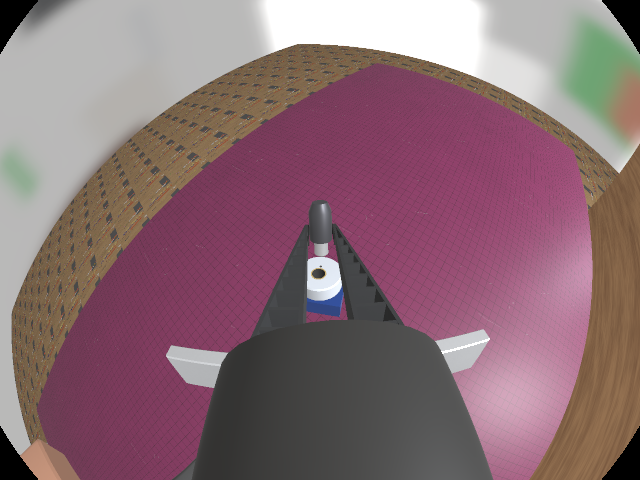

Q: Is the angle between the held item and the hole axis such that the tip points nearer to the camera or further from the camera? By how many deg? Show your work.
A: If it were straight, the held item would be seen about 46° from end-on
It's seen about 60° from end-on
Its rear end leans 60 - 46 = 14° further from the camera, so its tip points nearer to the camera
Answer: Nearer, 14°
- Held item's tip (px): [321, 254]
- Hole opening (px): [318, 273]
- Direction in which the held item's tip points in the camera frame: [0.03, 0.90, 0.44]
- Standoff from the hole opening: 22.9 mm
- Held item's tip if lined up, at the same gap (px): [317, 255]
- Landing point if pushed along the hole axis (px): [322, 272]
